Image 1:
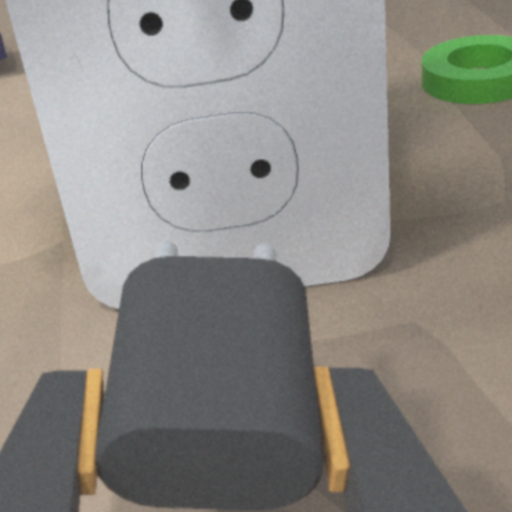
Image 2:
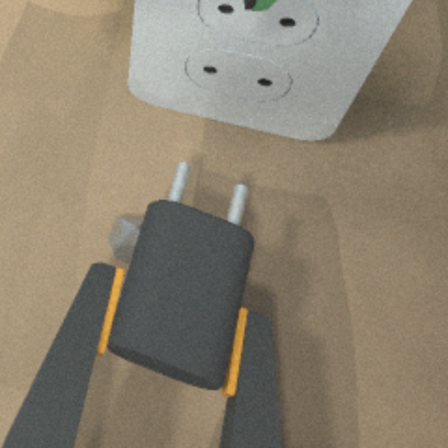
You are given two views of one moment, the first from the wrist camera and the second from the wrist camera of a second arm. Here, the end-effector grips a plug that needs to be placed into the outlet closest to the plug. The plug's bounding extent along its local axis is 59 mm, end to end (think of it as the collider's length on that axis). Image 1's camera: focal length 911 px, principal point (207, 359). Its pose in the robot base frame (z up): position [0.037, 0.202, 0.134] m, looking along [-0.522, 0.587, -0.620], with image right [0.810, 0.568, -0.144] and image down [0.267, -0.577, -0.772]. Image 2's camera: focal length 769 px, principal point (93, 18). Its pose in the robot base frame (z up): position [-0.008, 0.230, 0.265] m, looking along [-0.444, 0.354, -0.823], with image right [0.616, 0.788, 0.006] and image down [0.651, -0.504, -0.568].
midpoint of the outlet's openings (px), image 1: (220, 174)
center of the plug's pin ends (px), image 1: (215, 250)
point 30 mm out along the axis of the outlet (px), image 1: (226, 242)
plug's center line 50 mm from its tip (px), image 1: (210, 429)
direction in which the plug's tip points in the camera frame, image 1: [0.02, -0.64, 0.77]
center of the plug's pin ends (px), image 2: (213, 175)
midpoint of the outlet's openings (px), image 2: (237, 76)
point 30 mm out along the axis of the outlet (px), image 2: (223, 153)
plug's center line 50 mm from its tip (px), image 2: (171, 336)
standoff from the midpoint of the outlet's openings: 40.6 mm
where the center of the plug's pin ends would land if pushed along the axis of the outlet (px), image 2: (233, 67)
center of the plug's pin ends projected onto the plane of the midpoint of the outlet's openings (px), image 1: (208, 156)
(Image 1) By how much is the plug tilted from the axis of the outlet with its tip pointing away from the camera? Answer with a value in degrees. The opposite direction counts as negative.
-1
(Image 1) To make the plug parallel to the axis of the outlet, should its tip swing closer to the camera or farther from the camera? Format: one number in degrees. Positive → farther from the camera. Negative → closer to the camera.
1
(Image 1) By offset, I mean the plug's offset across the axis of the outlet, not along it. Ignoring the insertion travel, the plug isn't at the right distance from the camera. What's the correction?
Move it farther from the camera.
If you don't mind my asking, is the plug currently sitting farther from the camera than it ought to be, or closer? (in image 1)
closer
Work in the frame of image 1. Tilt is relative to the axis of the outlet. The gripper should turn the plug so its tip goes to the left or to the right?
So the tip goes to the left.
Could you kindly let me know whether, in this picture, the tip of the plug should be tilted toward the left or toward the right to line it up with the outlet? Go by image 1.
The tip should be tilted toward the left.
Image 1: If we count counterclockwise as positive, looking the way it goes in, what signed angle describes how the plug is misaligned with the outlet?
-9°
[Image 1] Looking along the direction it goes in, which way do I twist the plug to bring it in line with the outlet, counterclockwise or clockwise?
Twist it 9° counterclockwise.
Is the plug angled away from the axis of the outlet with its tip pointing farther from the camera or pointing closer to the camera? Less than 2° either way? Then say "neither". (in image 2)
neither
